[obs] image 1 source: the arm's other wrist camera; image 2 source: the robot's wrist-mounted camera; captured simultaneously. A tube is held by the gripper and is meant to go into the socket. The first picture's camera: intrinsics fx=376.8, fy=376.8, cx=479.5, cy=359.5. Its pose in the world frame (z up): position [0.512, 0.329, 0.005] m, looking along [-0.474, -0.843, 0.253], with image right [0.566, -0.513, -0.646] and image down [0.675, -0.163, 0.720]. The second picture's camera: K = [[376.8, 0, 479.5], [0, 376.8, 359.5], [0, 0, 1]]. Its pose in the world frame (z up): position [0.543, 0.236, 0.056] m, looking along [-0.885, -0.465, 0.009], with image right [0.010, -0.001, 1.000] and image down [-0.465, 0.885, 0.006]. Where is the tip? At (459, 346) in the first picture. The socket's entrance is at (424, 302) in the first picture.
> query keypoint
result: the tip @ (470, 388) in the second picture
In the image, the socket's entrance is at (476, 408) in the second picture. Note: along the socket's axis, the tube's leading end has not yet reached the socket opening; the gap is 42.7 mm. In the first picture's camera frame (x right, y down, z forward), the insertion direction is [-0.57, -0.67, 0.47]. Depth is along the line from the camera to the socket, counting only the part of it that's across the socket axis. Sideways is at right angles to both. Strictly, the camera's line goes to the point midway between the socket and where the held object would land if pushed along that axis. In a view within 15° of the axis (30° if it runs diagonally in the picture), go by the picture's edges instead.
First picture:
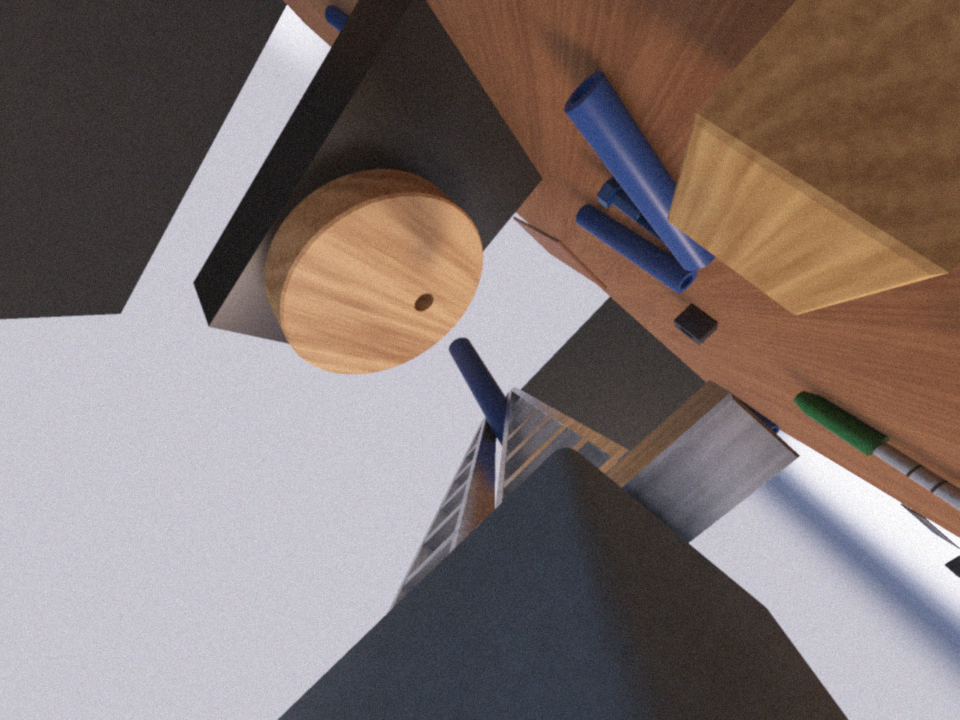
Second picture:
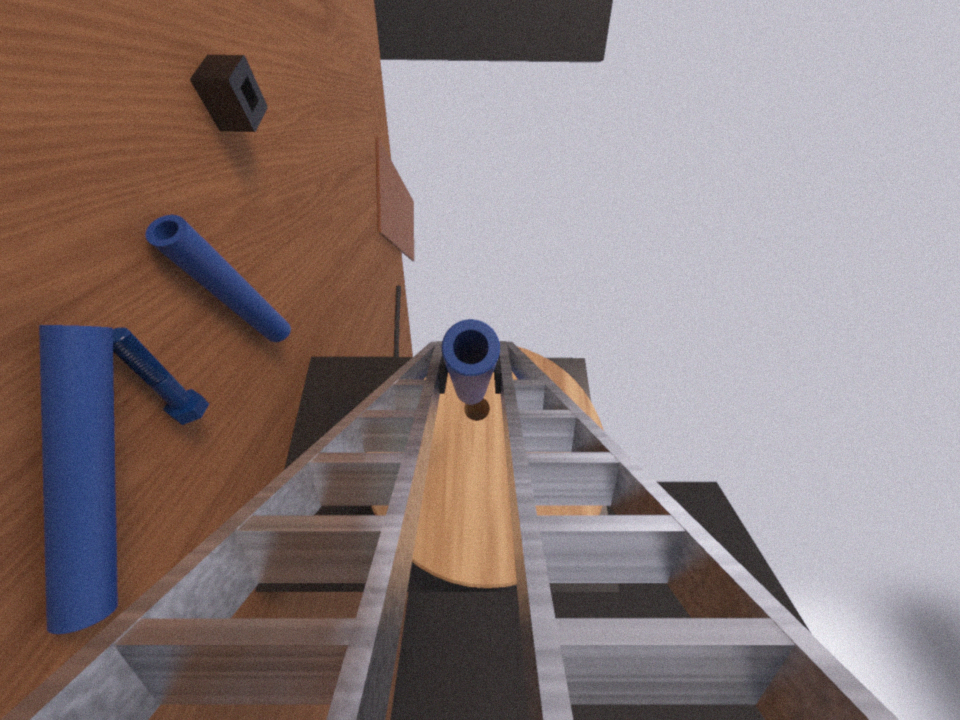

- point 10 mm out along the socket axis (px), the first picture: (433, 313)
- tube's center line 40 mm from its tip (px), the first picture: (493, 404)
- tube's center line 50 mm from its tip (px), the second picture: (470, 363)
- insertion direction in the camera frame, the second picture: [-0.01, 0.46, 0.89]
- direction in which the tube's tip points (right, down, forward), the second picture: [-0.02, 0.20, 0.98]
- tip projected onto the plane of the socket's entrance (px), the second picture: (471, 425)
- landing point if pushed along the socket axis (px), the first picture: (416, 294)

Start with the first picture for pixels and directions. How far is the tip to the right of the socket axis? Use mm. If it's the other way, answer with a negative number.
-0.3

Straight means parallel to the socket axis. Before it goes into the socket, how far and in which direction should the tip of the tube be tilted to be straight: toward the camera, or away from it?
15° toward the camera

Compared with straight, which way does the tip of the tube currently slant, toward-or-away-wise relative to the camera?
Away from the camera

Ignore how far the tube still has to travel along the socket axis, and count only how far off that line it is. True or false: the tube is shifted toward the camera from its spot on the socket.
True

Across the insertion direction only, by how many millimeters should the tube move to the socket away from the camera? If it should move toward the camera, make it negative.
+8.6 mm

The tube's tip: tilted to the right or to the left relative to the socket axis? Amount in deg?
right, 6°

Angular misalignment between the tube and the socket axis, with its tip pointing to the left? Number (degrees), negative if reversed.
-6
